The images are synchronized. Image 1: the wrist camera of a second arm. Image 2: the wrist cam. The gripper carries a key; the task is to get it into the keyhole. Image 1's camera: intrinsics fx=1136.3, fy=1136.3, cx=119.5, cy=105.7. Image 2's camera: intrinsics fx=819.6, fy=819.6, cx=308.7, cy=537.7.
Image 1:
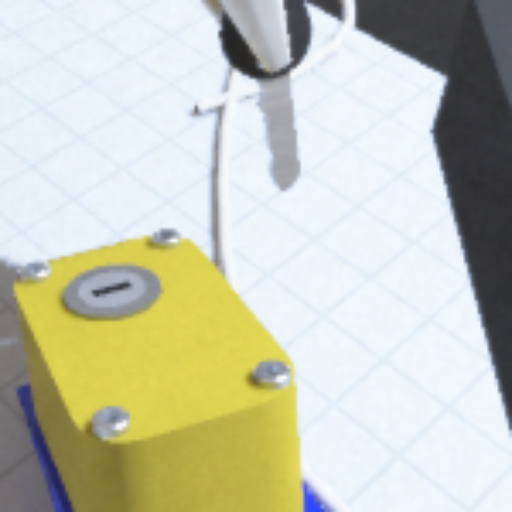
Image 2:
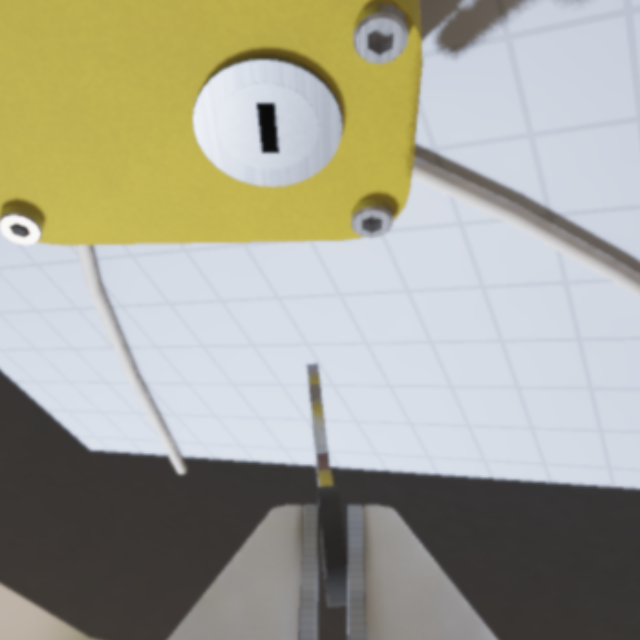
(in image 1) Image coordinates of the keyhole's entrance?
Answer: [112, 289]
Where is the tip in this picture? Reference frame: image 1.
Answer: [283, 189]
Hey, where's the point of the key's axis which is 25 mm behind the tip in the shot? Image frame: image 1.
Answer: [270, 74]
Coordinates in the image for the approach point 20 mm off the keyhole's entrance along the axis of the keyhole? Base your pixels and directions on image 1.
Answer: [100, 200]
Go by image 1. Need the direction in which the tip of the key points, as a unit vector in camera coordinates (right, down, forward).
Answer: [0.15, 0.95, 0.28]
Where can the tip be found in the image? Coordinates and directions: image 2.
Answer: [312, 367]
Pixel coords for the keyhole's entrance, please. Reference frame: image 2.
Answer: [268, 128]
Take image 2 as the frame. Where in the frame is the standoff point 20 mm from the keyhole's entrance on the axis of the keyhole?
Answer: [262, 246]
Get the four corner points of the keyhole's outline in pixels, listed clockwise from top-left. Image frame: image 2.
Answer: [255, 102], [275, 101], [279, 152], [261, 153]
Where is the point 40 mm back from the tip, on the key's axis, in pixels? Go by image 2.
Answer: [336, 582]
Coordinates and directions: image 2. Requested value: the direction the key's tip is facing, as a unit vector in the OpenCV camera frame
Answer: [-0.09, -0.91, 0.40]
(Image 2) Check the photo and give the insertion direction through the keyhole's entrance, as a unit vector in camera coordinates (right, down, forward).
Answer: [0.01, -0.92, 0.39]
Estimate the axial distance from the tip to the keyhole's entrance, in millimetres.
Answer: 10.0 mm
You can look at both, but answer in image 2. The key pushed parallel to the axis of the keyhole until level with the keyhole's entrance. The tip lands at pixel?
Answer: [313, 320]
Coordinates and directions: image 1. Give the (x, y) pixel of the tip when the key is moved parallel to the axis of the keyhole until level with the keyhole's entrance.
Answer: [286, 231]
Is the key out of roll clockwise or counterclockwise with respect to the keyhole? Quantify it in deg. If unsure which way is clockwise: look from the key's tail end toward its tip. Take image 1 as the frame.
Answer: Clockwise, 1°
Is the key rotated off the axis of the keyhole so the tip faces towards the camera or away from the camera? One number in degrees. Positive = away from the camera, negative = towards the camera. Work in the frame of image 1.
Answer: -6
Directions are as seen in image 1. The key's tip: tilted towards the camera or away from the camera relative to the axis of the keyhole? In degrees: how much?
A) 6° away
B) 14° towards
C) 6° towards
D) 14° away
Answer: C
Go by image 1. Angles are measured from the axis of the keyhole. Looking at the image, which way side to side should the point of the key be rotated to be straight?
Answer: Left
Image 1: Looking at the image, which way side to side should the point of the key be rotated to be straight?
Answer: Left
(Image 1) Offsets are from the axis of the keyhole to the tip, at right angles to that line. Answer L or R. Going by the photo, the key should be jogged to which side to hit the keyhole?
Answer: L
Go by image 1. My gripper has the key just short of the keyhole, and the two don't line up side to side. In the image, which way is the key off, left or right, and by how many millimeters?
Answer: Right, 36.8 mm
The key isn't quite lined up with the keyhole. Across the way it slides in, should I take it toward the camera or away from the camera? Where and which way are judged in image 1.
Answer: toward
